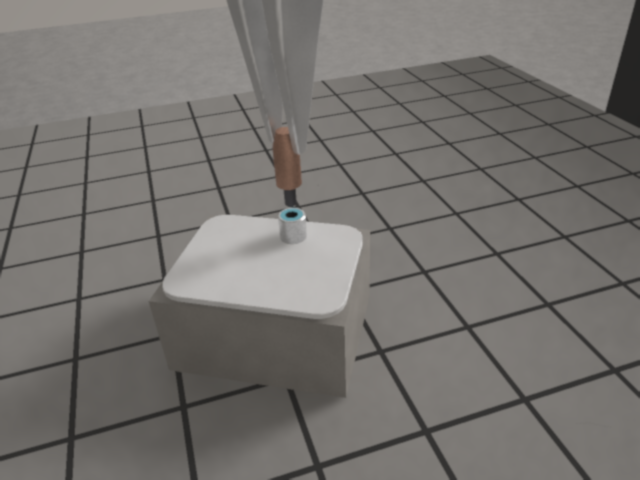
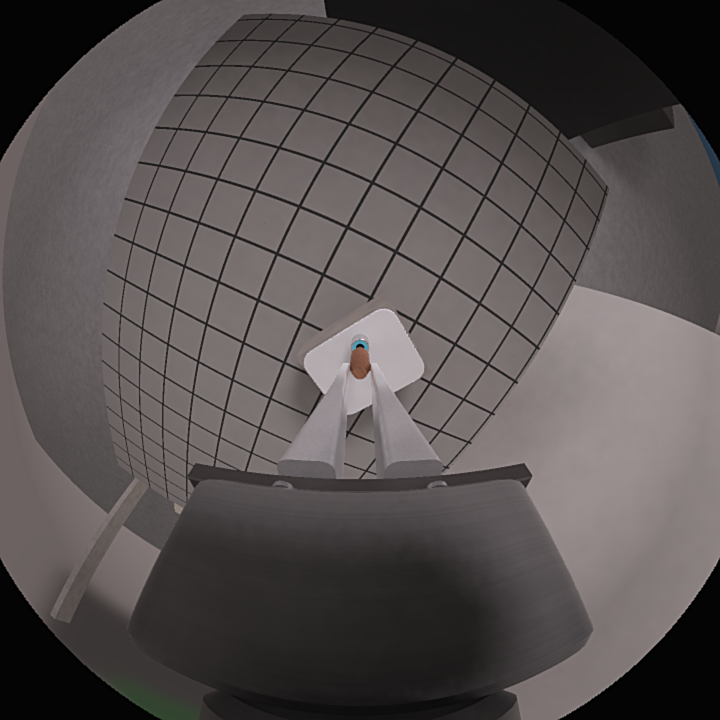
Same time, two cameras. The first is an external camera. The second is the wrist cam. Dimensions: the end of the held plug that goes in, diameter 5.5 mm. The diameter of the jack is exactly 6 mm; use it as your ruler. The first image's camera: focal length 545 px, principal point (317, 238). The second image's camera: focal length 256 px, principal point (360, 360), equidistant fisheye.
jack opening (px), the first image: (291, 214)
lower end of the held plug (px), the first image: (290, 204)
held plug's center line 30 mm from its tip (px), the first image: (285, 143)
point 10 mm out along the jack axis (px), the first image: (290, 195)
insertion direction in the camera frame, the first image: [0.04, 0.82, 0.58]
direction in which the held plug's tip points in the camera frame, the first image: [0.05, 0.81, 0.58]
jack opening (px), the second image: (360, 347)
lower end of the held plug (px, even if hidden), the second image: (359, 350)
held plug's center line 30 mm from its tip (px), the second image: (360, 368)
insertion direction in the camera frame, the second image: [0.00, -0.38, 0.93]
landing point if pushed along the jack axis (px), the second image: (359, 347)
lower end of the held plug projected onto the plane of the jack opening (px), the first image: (291, 214)
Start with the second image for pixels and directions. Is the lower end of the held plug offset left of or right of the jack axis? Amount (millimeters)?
left, 0.1 mm
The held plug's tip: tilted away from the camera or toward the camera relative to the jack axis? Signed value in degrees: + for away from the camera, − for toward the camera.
0
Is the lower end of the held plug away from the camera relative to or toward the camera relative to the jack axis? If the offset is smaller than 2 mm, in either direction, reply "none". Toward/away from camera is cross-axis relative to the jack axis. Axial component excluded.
none
